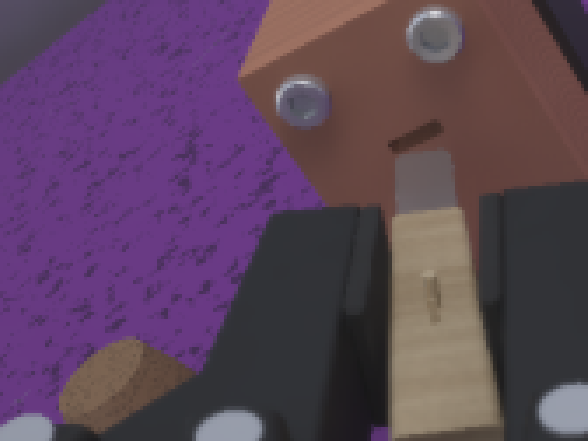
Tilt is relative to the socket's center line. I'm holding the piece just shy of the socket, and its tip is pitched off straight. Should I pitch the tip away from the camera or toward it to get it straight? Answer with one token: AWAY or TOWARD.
TOWARD
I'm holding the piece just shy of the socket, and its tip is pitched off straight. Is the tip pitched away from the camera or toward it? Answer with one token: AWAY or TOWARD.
AWAY
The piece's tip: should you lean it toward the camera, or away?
toward
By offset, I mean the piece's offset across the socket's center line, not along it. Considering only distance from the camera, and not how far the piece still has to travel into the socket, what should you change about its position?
Move it farther from the camera
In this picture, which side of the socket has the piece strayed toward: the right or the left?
It has strayed toward the right.
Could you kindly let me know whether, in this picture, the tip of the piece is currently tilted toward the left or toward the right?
The tip is tilted toward the left.
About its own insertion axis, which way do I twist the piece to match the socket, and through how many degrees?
Counterclockwise, through 23 degrees.
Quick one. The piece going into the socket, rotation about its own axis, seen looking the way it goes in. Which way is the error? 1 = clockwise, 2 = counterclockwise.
1
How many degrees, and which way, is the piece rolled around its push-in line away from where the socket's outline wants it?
23° clockwise.
